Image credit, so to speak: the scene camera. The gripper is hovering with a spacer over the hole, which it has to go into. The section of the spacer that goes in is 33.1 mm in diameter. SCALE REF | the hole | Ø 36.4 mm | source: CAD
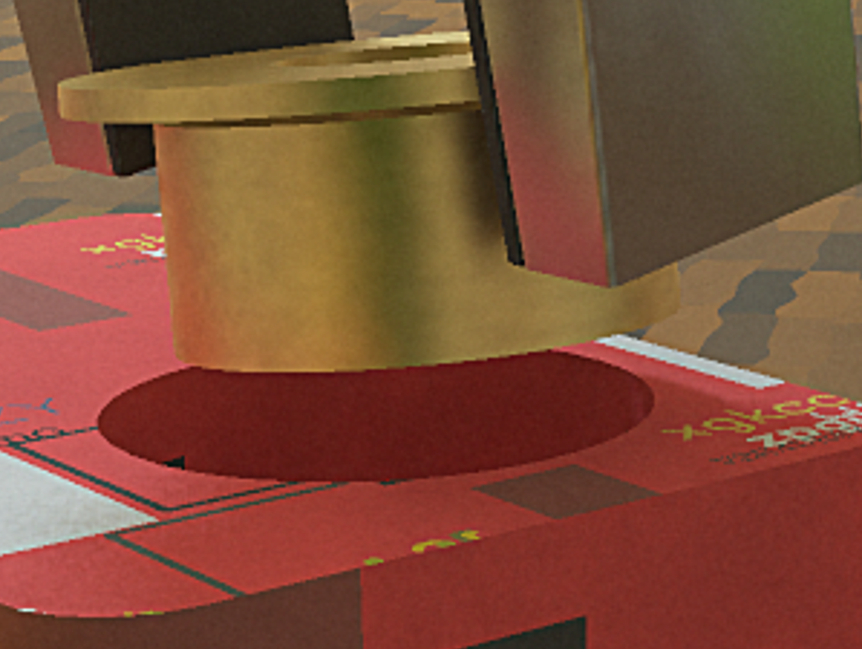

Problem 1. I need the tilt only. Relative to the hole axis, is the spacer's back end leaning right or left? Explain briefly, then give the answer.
Leading end at x=429, y=326
10 mm back along its center line: x=416, y=175
If it were straight, that would be at x=425, y=177
The difference has a component of 9.1 px left
At about 15.4 px/mm, that's 9.1 / 15.4 = 0.6 mm
Its back end leans asin(0.6 / 10) = 3° that way, so its leading end points right
So: Left
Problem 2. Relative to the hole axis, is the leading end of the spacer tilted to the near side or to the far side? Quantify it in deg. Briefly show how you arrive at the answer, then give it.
If it were straight, the spacer would be seen about 77° from end-on
It's seen about 82° from end-on
Its back end leans 82 - 77 = 5° to the far side, so its leading end points to the near side
So: Near side, 5 degrees
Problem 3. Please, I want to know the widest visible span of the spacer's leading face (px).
507 px
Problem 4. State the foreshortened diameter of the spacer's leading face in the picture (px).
70 px
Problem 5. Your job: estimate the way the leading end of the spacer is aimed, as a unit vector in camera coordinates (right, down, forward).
[0.08, 0.99, 0.06]
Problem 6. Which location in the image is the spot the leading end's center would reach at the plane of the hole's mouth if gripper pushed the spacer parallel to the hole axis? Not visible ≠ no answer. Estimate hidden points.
x=431, y=404
